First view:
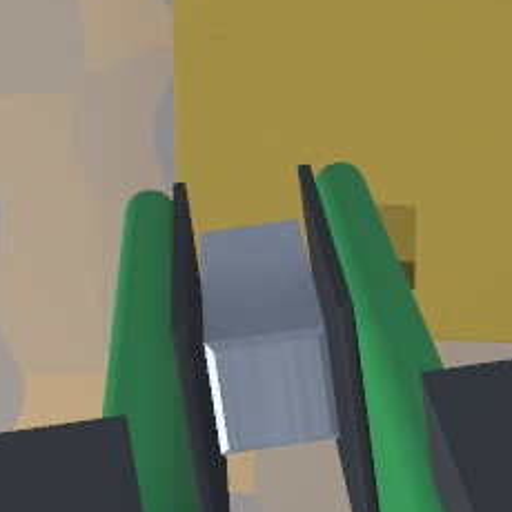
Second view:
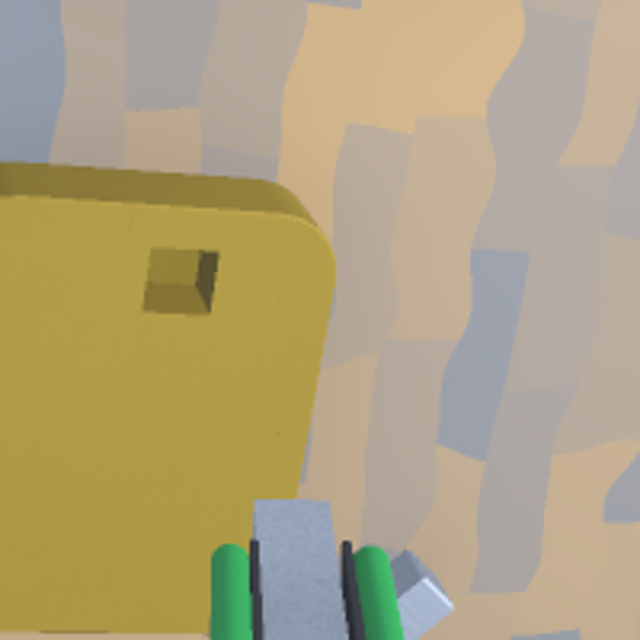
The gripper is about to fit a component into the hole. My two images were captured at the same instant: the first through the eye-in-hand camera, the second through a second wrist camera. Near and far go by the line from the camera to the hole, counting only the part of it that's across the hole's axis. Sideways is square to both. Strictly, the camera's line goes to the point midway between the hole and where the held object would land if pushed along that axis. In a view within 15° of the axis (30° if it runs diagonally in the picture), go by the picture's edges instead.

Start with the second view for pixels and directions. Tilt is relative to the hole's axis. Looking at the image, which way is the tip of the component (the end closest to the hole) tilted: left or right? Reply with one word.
right
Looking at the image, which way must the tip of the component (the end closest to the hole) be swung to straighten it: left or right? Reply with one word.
left
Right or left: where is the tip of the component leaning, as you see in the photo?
right
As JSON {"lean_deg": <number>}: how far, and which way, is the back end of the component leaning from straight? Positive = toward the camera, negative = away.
{"lean_deg": 5}
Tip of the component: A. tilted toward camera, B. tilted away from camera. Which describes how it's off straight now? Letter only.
B
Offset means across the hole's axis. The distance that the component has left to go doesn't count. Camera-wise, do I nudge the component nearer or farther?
nearer
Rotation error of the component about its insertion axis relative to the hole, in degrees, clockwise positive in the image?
-7
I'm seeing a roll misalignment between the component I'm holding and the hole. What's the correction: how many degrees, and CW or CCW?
7° CW
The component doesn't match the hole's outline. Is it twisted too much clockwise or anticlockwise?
anticlockwise
